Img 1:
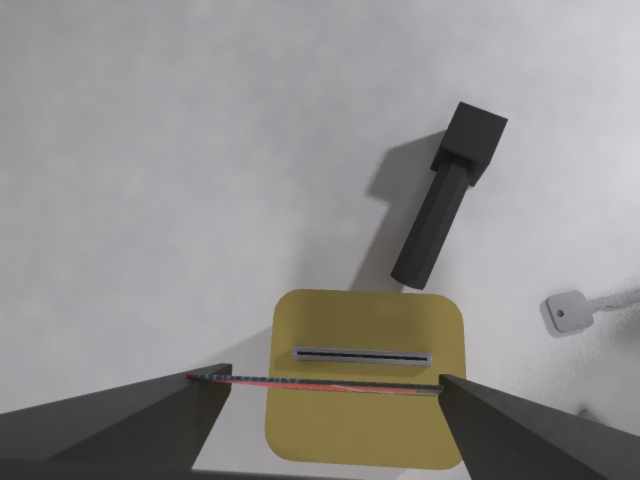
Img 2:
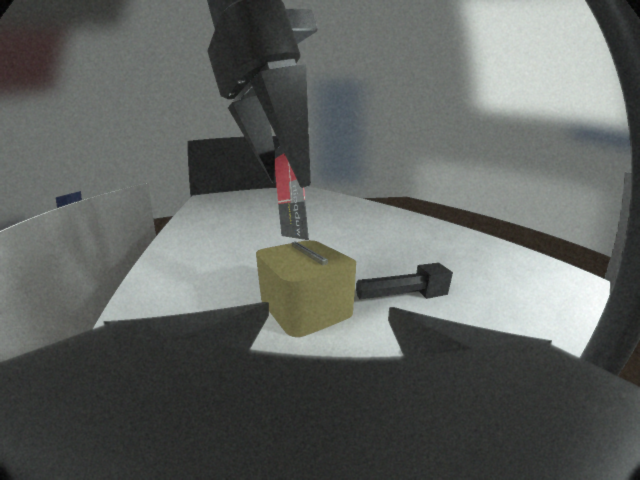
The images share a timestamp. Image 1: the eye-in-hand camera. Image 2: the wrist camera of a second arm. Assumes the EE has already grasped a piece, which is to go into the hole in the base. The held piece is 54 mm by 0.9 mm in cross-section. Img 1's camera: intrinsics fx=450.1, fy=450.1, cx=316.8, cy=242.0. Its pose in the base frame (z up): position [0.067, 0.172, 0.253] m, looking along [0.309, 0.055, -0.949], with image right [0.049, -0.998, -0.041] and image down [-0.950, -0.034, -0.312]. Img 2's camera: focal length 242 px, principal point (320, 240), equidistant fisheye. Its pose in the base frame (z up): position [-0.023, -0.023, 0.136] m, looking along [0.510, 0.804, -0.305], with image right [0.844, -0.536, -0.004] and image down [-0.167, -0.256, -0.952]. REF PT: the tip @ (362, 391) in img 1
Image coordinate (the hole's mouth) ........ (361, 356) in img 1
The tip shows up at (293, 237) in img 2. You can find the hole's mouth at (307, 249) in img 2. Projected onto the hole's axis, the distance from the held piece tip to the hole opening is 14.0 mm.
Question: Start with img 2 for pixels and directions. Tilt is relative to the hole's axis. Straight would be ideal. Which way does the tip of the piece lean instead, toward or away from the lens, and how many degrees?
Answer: Toward the lens, 10°
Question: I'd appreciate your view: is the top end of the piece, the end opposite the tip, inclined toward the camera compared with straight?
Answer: No
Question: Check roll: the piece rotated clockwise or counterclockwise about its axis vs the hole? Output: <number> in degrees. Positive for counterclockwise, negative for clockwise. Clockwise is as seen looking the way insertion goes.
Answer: 0
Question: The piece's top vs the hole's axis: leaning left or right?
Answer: left
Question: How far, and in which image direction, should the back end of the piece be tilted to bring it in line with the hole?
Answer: 4° to the right
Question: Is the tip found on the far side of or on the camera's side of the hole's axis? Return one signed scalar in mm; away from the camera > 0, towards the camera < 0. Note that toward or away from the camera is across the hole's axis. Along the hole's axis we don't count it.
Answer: -6.3
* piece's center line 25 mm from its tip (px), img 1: (351, 389)
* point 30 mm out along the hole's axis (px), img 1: (365, 350)
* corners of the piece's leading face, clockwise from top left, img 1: (297, 387), (431, 393), (431, 396), (296, 389)
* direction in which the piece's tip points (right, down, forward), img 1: [0.22, 0.33, 0.92]
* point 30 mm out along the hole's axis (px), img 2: (307, 218)
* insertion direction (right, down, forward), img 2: [0.00, 0.95, 0.31]
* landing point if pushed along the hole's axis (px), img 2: (294, 252)
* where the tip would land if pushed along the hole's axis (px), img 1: (360, 391)
